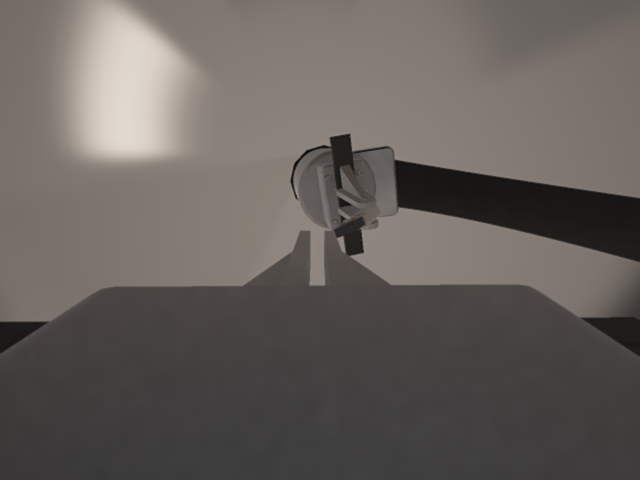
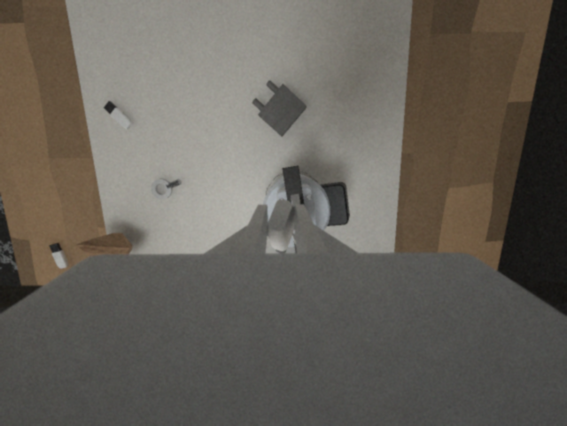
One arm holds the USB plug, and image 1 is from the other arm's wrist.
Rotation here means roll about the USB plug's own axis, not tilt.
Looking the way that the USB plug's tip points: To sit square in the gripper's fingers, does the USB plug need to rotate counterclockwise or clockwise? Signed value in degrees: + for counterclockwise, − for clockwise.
20
